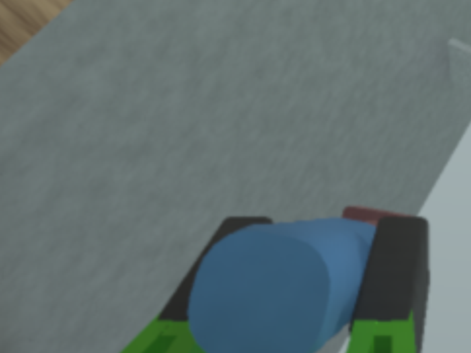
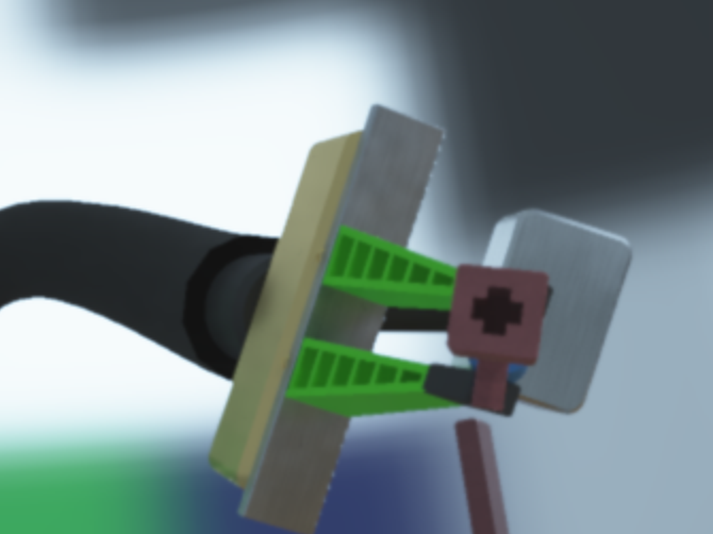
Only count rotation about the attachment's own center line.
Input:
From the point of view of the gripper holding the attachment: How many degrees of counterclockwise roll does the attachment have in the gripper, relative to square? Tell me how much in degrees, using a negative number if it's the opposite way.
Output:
-10
